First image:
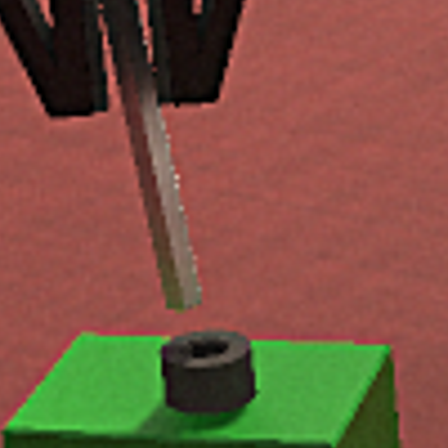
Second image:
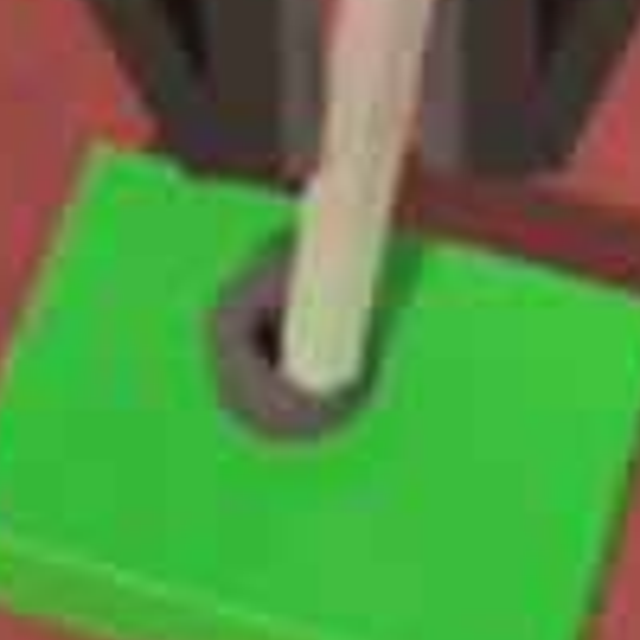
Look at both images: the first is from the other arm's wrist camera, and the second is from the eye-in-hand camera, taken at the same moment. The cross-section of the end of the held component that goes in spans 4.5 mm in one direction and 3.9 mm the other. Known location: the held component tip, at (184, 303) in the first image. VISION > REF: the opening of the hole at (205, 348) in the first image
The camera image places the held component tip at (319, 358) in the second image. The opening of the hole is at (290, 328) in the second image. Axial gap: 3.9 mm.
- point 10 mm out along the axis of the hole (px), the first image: (197, 259)
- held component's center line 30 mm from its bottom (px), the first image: (128, 44)
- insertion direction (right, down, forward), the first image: [0.10, 0.97, 0.20]
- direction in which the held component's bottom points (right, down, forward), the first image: [0.21, 0.95, 0.24]
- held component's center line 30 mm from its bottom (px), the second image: (369, 80)
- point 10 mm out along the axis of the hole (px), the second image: (282, 253)
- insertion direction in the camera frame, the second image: [0.03, 0.50, 0.87]
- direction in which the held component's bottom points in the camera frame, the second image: [-0.08, 0.53, 0.84]
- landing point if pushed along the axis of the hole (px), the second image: (321, 384)
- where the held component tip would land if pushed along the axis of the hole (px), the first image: (188, 336)
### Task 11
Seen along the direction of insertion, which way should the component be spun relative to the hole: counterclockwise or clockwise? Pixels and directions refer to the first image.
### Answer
It should be spun clockwise.
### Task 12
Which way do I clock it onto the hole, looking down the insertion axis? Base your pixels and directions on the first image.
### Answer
Clockwise
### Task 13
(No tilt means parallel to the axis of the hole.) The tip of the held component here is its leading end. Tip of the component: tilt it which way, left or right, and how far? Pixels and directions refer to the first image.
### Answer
6° to the left
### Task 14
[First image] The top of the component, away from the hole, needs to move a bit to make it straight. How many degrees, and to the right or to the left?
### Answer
6° to the right
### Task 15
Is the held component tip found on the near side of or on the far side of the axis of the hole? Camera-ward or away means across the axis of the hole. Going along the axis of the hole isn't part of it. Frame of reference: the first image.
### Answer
far side
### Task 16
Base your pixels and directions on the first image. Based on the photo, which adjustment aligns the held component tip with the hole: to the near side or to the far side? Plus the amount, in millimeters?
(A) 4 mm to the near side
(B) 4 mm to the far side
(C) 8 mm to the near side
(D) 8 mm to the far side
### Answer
A
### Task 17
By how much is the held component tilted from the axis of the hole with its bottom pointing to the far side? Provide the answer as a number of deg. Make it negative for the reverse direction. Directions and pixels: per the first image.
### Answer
2
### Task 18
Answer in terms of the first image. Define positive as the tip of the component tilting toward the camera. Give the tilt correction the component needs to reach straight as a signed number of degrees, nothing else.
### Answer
2
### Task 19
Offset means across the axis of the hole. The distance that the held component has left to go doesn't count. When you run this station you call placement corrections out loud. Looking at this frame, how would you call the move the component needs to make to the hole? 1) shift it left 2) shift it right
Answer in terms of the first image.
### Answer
2
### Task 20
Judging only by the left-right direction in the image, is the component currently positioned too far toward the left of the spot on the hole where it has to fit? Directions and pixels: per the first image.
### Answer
Yes
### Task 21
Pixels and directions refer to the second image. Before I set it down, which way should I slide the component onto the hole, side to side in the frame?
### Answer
Left
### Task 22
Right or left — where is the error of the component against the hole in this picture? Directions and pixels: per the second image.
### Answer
Right
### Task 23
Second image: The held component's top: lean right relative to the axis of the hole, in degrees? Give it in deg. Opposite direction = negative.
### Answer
6
